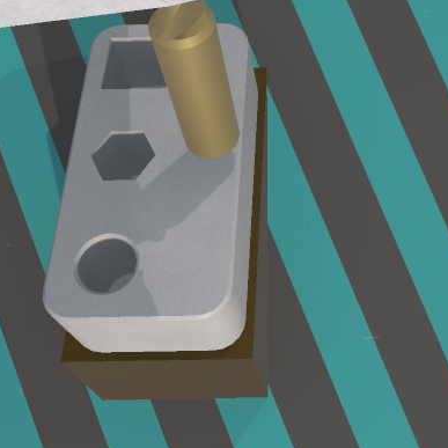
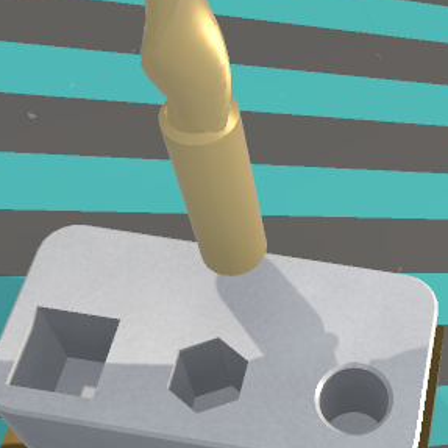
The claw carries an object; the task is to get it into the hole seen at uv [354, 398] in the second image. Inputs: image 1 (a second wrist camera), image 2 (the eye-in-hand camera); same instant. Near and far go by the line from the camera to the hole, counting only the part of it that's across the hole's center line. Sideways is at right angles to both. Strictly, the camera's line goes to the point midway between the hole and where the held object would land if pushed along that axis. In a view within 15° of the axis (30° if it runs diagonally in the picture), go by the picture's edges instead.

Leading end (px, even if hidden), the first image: (212, 138)
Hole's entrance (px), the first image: (106, 263)
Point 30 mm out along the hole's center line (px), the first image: (63, 205)
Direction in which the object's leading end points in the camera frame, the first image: [0.00, 0.55, 0.84]
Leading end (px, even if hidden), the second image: (234, 251)
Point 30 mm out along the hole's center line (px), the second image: (354, 325)
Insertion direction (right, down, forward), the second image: [-0.04, 0.53, 0.85]
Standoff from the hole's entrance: 7.5 mm
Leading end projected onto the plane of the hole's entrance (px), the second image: (238, 270)
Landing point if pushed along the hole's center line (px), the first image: (217, 154)
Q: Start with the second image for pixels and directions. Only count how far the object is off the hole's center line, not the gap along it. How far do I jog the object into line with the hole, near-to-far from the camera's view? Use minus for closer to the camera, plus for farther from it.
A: -30.8 mm
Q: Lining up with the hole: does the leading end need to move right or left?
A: Right
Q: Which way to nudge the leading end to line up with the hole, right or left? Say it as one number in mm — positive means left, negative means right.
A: -19.6
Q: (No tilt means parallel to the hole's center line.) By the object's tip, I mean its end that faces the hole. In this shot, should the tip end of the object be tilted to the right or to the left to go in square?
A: It should be tilted to the left.
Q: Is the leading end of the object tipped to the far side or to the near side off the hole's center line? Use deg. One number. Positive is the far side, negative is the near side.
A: -1
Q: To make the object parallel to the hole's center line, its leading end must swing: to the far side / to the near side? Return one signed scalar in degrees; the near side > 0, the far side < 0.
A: -1
